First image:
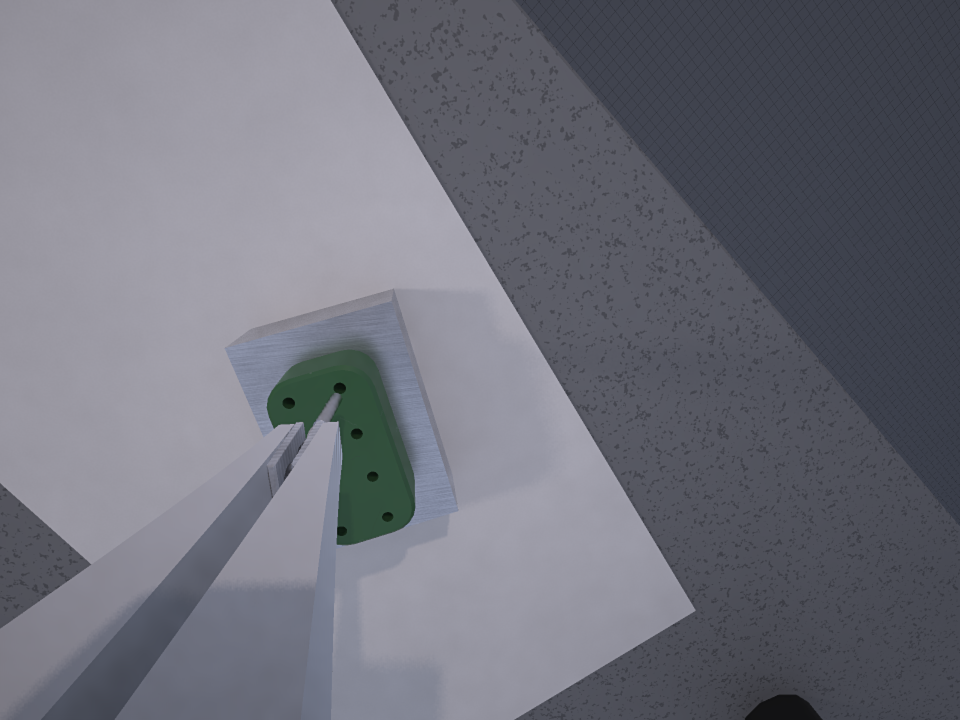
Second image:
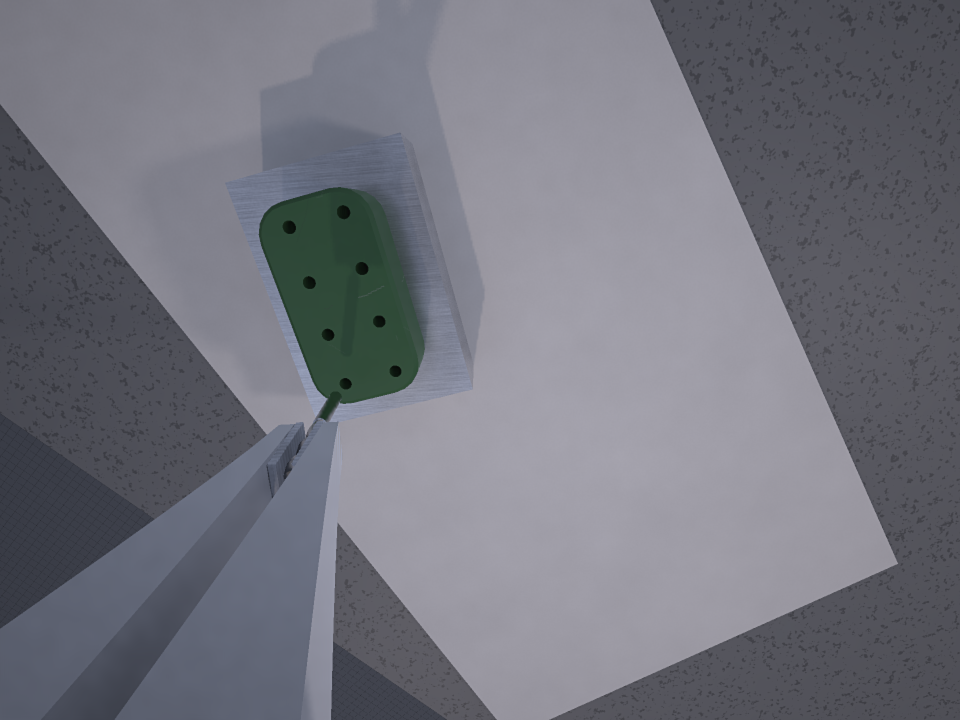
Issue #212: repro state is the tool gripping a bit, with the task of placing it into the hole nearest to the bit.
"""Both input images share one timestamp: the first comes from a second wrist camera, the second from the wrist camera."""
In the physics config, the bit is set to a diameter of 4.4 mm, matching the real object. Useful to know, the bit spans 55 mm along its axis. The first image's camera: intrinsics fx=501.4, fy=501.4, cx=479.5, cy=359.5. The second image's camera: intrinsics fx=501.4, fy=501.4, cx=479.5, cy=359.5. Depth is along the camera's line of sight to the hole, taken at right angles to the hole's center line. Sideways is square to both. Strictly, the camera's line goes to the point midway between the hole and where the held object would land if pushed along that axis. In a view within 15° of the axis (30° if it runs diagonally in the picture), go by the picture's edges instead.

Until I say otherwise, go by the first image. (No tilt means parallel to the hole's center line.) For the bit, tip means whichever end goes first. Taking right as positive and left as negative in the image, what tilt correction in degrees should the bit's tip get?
-3°

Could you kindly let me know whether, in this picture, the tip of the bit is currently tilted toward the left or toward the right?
The tip is tilted toward the right.

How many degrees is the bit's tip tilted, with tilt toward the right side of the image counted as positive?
3°
